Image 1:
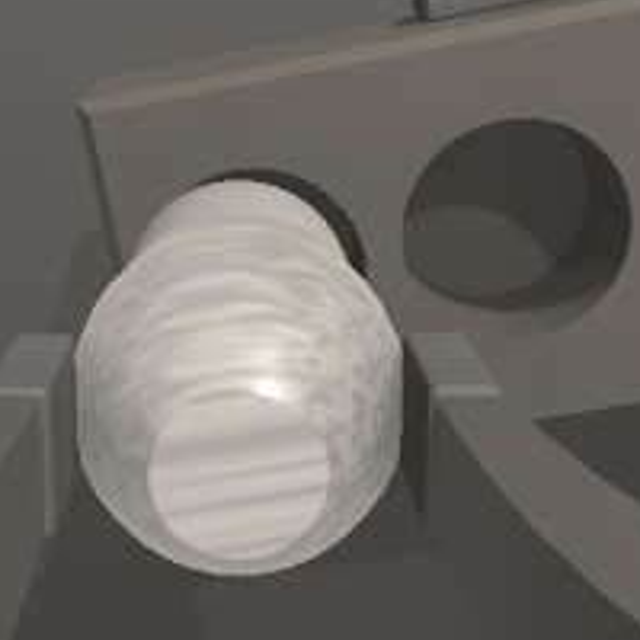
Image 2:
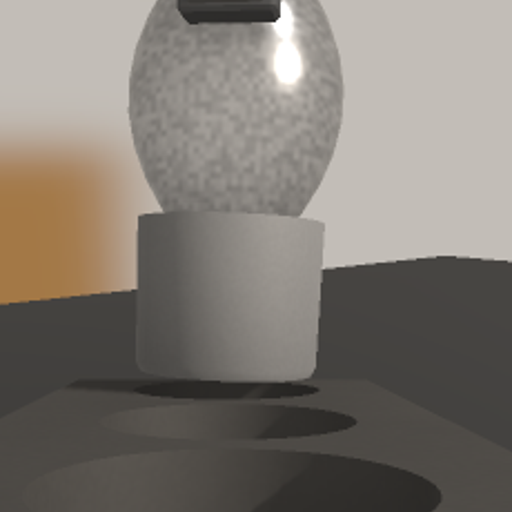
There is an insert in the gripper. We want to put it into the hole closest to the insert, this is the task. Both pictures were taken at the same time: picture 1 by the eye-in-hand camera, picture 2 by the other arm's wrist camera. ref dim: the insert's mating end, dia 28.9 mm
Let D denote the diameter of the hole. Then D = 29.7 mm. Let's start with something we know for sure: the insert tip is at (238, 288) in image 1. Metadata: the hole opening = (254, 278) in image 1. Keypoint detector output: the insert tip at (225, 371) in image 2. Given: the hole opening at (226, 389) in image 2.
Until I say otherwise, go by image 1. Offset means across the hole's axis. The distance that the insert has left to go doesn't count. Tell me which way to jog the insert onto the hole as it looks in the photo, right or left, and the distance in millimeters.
Right, 2.2 millimeters
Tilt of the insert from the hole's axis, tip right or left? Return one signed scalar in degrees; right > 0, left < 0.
-1
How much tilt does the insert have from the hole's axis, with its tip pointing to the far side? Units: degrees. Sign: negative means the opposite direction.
+2
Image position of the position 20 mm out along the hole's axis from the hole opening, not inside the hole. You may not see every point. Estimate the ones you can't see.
(254, 327)
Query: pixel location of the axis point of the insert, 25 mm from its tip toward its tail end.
(238, 345)
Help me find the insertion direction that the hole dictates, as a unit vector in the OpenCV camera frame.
[0.03, -0.27, 0.96]
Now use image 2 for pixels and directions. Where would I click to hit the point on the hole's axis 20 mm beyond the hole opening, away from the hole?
(226, 259)
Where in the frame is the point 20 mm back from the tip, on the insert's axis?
(230, 243)
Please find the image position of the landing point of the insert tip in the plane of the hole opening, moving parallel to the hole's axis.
(225, 387)
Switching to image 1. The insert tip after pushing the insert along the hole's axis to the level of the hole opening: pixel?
(238, 282)
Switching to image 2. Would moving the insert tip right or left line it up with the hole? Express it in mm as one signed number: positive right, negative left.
+0.2
